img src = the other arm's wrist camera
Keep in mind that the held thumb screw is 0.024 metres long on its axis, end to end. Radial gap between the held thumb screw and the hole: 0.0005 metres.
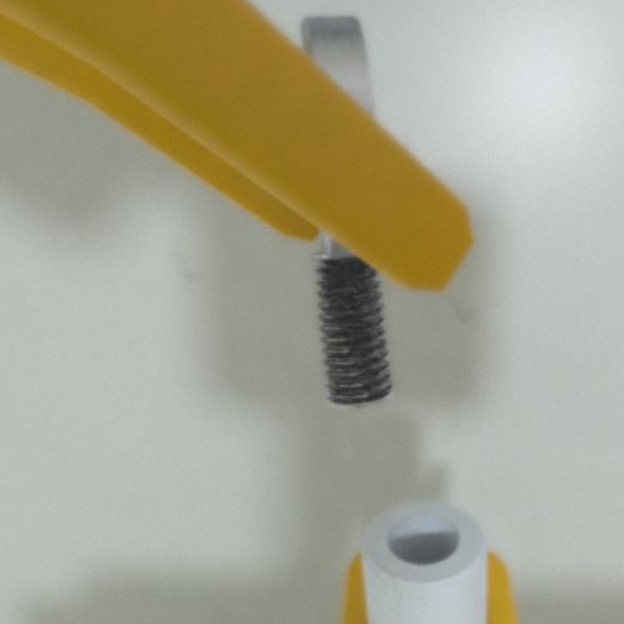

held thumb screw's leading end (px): [360, 398]
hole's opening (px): [423, 537]
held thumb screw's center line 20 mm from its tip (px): [330, 105]
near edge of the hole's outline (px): [427, 564]
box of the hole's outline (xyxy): [387, 513, 459, 564]
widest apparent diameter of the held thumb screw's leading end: 68 px
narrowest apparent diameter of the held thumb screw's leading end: 20 px
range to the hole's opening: 4.8 cm
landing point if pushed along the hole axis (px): [373, 553]
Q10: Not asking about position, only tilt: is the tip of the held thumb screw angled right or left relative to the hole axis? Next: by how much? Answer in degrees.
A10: right, 1°
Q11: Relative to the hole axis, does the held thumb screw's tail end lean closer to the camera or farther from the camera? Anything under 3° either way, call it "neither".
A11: farther
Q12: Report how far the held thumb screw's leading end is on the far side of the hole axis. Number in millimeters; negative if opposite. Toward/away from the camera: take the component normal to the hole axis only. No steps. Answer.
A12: -1
